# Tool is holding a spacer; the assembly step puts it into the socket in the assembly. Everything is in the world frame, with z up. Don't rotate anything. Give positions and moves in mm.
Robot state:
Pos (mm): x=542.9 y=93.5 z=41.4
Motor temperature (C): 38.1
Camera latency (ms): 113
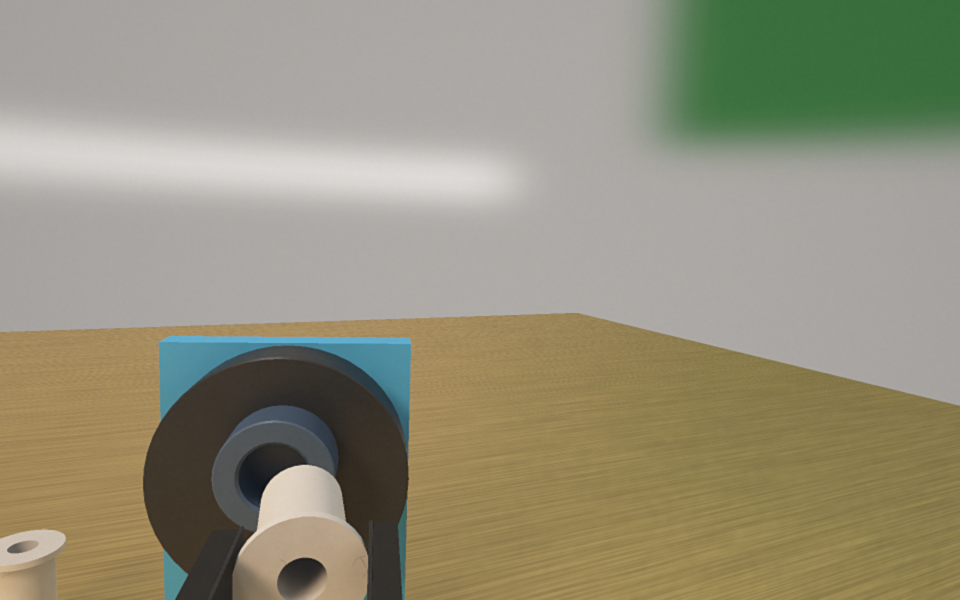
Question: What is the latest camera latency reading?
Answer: 113 ms

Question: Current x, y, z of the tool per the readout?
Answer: x=542.9 y=93.5 z=41.4
